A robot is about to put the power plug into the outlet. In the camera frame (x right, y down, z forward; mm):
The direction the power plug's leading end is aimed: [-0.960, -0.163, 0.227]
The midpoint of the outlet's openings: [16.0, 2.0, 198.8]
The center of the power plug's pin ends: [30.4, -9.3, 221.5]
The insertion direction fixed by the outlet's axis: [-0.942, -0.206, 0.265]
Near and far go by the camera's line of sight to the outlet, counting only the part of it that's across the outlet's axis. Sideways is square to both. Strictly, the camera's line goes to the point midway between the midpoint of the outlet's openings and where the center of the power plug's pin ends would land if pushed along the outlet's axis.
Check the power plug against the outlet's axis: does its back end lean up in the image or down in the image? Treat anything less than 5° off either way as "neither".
neither
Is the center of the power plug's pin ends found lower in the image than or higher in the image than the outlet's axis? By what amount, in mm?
13.1 mm higher
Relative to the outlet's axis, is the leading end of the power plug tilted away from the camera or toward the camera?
toward
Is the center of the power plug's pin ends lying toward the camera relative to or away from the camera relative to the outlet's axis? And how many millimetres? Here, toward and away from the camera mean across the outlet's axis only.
25.5 mm away
